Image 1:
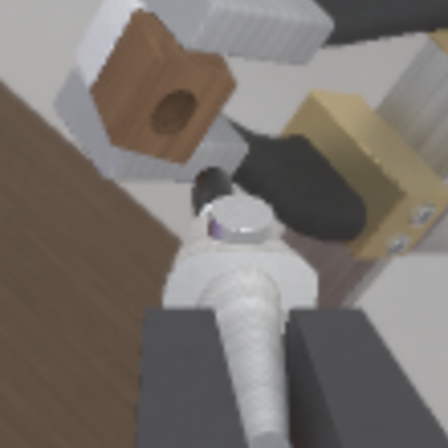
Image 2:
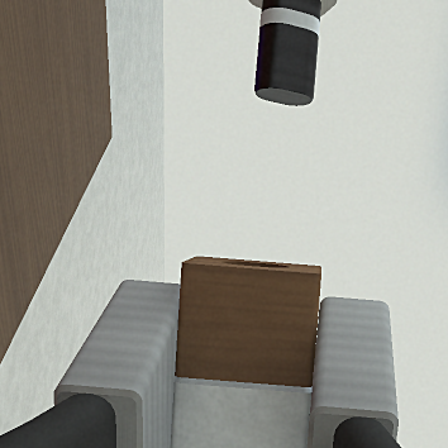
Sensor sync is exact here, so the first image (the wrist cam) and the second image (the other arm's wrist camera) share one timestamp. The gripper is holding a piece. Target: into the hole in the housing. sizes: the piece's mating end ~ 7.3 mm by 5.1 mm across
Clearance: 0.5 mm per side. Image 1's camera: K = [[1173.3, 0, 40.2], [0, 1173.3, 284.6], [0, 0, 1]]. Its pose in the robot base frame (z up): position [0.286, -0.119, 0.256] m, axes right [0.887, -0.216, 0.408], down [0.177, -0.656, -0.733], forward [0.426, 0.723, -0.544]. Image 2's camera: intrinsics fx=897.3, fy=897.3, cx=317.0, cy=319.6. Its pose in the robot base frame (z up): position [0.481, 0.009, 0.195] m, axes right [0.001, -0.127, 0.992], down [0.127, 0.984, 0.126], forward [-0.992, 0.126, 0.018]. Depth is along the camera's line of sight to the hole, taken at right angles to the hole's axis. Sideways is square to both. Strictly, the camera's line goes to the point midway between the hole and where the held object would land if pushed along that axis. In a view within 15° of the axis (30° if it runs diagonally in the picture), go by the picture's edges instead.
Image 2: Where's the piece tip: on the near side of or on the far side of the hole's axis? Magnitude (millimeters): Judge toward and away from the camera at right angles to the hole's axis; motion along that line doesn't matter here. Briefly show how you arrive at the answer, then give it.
Image 2: tip at (283, 97), hole at (255, 264)
Image 1: tip at (211, 188), hole at (173, 113)
Let g be the gap along the axis, d the offset away from image 2's camera, and s the offset to the right in image 2
s ≈ 2.0 mm
In image 2 it looks 20.2 mm out along the axis: 1.0 g + 0.07 d = 20.2
In image 1 it looks 0.3 mm across the axis (right is positive): -0.69 d + 0.72 s = 0.3
Solving: g = 20.1 mm, d = 1.7 mm
=> Far side, 1.7 mm
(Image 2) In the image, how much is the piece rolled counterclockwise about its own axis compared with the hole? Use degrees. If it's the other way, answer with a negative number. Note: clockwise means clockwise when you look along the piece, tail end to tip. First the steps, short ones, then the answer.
Across its tip, its midline runs from (255, 90) to (311, 103)
Matched to the hole, that would run from (253, 94) to (313, 99)
So it's rolled about 23° counterclockwise
=> 23
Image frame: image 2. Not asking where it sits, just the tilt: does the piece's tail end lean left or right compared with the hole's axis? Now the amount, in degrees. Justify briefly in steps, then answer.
Tip at (283, 97)
10 mm back along its center line: (290, 17)
If it were straight, that would be at (290, 11)
The difference has a component of 1.2 px right
At about 8.38 px/mm, that's 1.2 / 8.38 = 0.1 mm
Its tail end leans asin(0.1 / 10) = 1° that way, so its tip points left
=> Right, 1°
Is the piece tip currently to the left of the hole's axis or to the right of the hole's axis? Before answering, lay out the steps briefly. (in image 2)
Tip at (283, 97), hole at (255, 264)
Gap along the axis ≈ 20.1 mm
Pushed straight in, it lands at (271, 264)
Its miss has a component of 16.2 px right
Scale that way ≈ 8.24 px/mm
Offset = 16.2 / 8.24 = 2.0 mm
=> Right
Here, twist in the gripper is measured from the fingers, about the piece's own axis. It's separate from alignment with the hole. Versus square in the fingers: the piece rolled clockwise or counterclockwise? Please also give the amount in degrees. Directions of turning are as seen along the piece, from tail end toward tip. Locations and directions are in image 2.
Clockwise, 1°
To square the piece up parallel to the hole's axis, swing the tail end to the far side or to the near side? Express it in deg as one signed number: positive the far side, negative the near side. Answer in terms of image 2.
-13
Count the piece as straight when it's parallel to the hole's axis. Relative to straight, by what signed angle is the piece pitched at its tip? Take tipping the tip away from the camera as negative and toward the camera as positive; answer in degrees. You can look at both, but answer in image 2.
+13°
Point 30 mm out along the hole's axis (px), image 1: (237, 251)
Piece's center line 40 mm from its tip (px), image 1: (253, 403)
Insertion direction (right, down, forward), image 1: [-0.20, -0.69, 0.70]
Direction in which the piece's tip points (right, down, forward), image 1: [0.00, -0.63, 0.77]
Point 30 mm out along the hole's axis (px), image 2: (273, 7)
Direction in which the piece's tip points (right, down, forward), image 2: [-0.08, 0.99, -0.09]
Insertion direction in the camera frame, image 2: [-0.08, 0.99, 0.13]
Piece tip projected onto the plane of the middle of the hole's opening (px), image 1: (169, 100)
